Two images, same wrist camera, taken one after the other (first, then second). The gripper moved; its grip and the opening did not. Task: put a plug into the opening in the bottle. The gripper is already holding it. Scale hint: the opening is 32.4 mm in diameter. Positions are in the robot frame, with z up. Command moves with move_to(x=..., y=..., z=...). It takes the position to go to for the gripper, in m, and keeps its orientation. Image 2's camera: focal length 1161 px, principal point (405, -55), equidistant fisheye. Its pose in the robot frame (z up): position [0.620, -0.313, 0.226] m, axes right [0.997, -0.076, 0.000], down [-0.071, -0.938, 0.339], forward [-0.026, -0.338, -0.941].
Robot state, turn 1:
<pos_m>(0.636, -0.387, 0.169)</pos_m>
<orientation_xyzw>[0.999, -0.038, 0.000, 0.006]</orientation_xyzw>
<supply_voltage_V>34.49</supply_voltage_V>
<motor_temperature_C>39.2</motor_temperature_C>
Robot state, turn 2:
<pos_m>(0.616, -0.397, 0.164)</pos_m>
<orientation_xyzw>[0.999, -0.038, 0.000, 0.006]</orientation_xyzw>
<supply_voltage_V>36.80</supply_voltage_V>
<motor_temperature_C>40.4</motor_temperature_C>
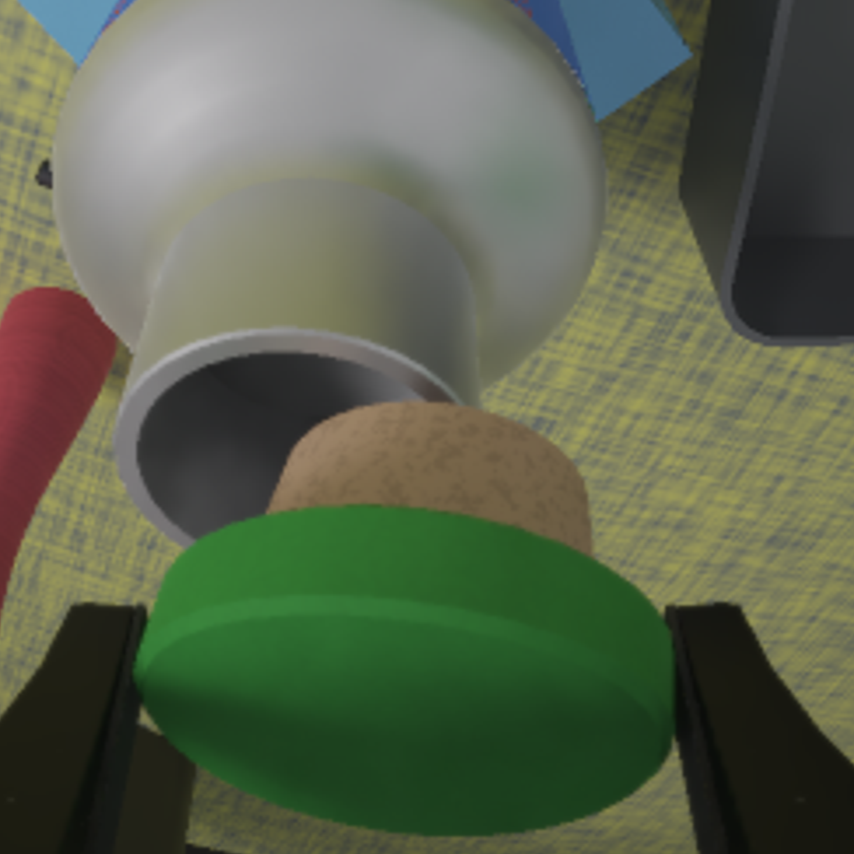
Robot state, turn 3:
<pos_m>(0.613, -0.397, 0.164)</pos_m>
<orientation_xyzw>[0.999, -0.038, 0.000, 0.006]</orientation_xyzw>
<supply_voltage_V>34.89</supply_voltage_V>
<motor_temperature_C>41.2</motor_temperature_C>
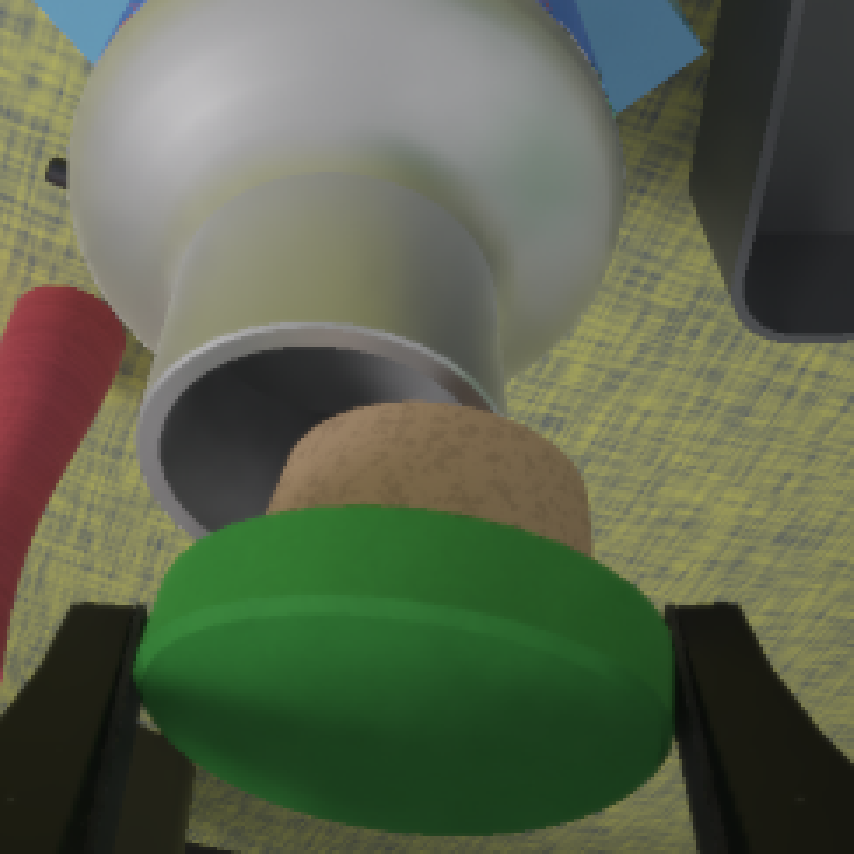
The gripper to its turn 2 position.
move_to(x=0.616, y=-0.397, z=0.164)
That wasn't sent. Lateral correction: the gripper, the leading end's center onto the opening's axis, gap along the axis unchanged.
move_to(x=0.602, y=-0.396, z=0.164)
